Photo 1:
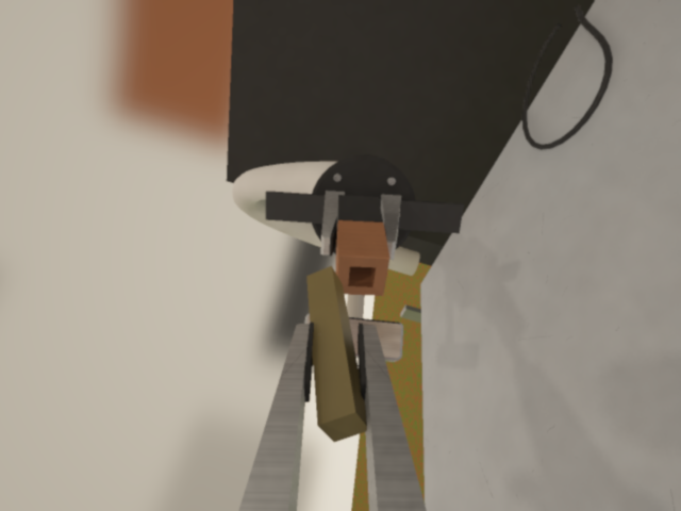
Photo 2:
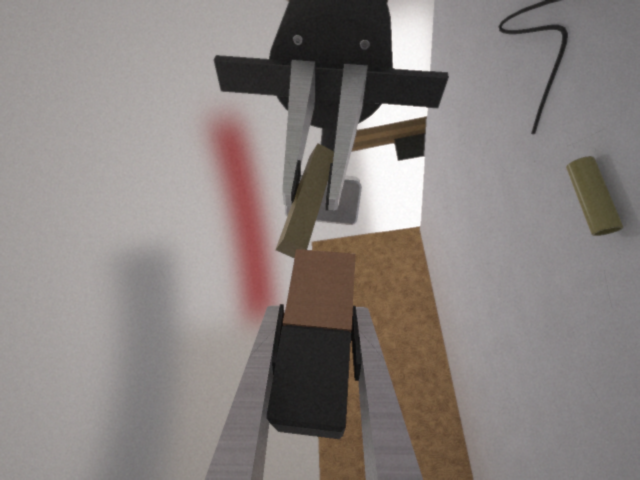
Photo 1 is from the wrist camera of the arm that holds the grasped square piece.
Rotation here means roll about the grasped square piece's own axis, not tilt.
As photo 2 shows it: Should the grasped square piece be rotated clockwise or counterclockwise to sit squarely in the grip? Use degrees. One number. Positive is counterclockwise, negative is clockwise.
+24

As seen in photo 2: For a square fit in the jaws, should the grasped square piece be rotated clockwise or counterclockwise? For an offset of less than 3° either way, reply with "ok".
Counterclockwise

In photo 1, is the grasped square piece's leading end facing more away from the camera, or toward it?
Away
